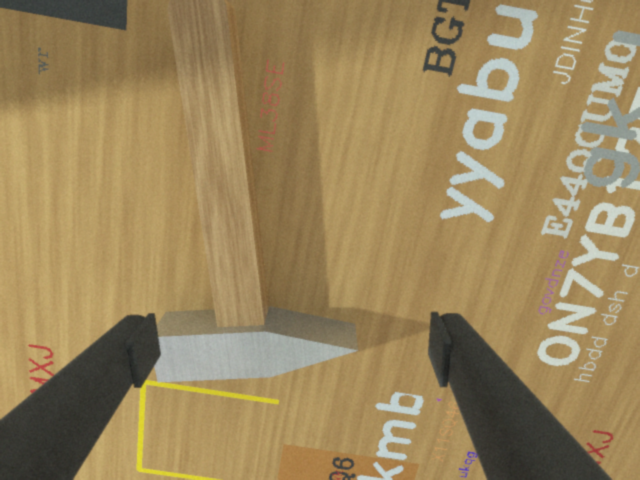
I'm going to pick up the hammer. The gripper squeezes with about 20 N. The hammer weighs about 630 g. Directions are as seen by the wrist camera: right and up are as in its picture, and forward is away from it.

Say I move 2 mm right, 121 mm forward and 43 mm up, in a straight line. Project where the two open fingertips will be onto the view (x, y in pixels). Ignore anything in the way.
(240, 208) and (379, 207)

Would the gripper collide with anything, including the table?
Yes.

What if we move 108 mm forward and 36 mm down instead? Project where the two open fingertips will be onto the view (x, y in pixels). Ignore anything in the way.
(232, 361) and (378, 361)

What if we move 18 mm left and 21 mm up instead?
(93, 258) and (363, 256)
